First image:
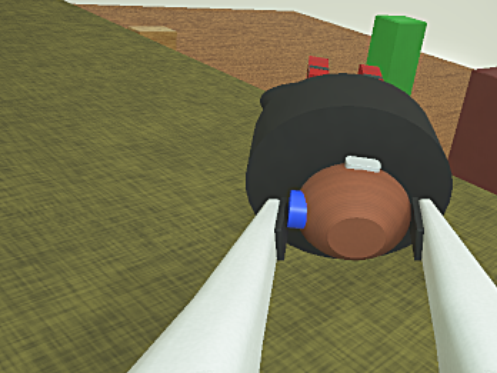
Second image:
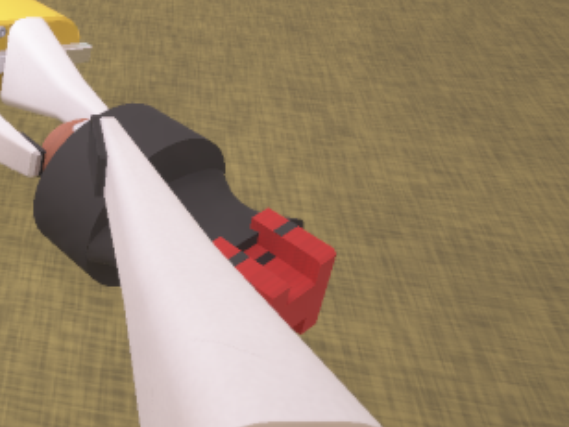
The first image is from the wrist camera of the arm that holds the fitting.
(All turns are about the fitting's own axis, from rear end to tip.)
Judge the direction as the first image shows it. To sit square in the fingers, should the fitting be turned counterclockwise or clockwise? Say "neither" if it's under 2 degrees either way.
counterclockwise
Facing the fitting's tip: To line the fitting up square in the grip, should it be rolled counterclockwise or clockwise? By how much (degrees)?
clockwise, 11 degrees
